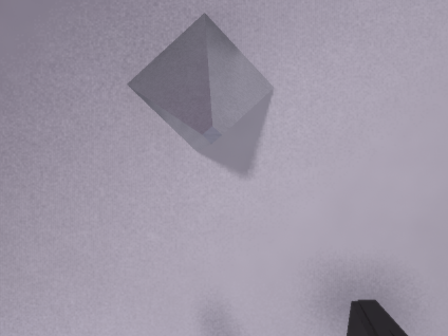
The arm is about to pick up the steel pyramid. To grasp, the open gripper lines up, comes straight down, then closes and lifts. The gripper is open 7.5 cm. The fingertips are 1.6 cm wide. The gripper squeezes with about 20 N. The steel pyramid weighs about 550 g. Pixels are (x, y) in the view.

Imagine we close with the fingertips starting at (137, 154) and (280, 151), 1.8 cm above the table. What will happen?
It slips out as the fingers close.
